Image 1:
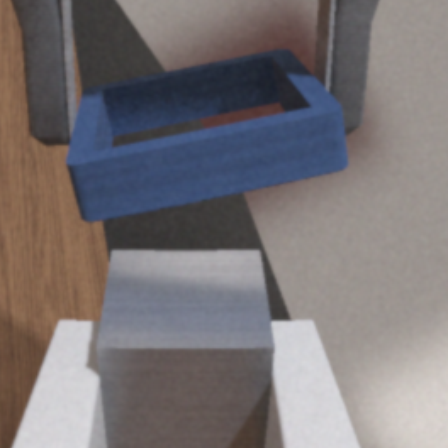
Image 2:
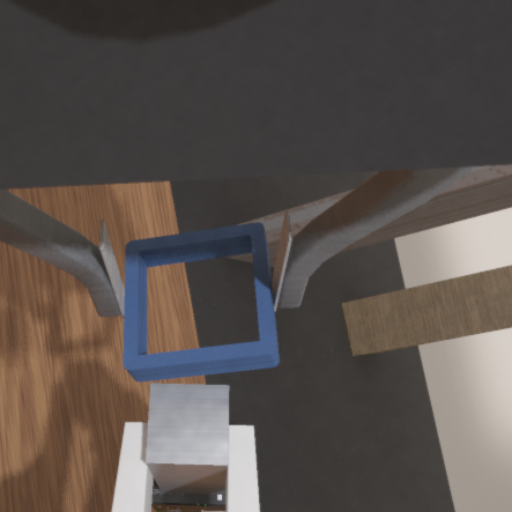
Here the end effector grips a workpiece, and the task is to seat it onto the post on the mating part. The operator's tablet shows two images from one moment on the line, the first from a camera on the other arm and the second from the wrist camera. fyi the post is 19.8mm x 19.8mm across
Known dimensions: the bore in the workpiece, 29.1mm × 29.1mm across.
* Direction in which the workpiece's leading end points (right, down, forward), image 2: [0.20, 0.46, 0.87]
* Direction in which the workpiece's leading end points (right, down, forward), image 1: [0.19, 0.94, 0.29]
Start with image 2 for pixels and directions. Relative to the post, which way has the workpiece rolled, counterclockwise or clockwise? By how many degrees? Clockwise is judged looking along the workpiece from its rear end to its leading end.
Counterclockwise, 5°
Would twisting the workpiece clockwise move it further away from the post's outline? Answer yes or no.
No
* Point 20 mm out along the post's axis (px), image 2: (185,402)
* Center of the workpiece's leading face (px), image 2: (202,308)
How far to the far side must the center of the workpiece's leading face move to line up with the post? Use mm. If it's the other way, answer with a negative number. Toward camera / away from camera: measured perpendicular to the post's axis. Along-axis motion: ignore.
-27
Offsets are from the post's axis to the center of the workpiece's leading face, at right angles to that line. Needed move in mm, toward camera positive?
27 mm
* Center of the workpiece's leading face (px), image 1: (204,149)
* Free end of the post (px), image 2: (188,423)
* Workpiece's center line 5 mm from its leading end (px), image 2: (198,299)
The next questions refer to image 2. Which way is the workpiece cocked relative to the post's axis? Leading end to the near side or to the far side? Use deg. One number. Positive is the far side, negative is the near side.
-6
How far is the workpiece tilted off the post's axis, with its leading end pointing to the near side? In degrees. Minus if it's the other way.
6
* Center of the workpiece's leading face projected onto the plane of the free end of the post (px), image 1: (203,186)
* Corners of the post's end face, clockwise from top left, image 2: (150,383), (229,385), (227,465), (145,462)
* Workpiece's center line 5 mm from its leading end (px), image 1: (198,119)
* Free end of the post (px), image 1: (185,295)
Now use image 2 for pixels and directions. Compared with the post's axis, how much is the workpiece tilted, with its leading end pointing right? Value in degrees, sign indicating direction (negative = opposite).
10
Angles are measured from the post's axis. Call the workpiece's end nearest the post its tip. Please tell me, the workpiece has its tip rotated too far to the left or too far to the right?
Too far to the right.
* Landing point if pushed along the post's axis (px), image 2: (203,318)
